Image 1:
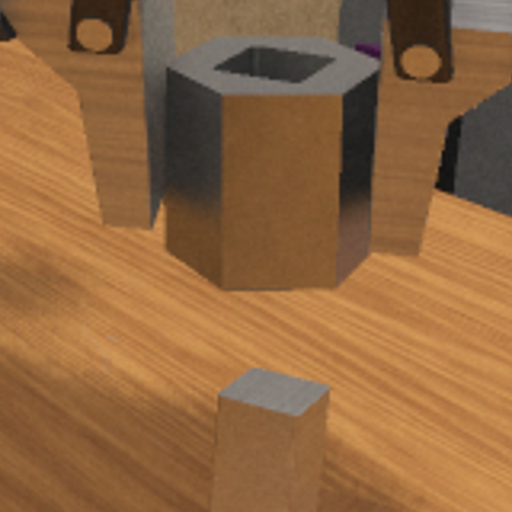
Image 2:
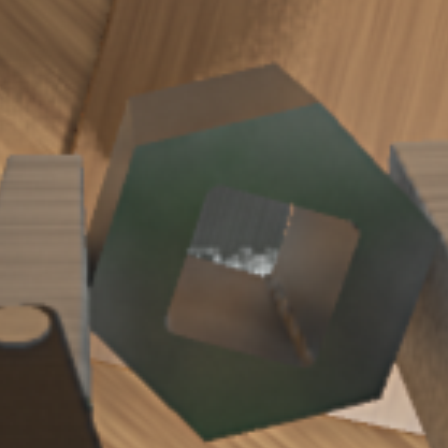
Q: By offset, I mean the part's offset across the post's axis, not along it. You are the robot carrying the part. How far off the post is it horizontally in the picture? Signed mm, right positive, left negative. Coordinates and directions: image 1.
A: -2.3 mm
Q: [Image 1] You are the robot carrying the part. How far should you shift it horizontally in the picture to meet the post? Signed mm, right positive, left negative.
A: +2.3 mm
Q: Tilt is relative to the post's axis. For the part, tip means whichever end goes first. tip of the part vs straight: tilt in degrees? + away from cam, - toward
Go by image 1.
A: +7°
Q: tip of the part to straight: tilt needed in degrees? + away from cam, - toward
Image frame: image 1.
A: -7°
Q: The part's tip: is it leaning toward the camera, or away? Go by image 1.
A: away
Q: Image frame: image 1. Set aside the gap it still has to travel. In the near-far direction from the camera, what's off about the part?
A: It's too far from the camera.
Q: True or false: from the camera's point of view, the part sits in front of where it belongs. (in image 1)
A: False
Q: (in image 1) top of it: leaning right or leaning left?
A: left
